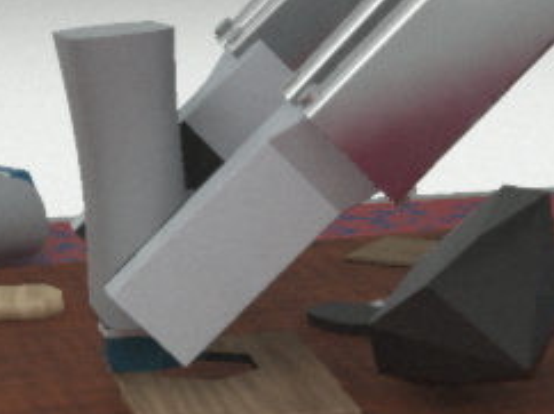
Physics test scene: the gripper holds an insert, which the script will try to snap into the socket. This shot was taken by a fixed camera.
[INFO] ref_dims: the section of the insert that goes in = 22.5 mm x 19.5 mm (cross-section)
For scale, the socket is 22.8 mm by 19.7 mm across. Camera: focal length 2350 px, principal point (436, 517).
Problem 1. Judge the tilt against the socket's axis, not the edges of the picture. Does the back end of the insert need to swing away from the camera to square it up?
No

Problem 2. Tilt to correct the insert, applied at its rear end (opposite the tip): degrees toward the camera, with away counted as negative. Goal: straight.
5.0°

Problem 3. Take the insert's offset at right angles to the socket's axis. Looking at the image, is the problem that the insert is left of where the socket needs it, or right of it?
It's left of it.

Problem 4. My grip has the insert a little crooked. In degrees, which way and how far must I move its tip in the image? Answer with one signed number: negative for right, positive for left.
4.6°

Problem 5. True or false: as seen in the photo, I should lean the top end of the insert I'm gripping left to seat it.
False

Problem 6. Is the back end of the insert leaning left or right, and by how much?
Left, 4.6°
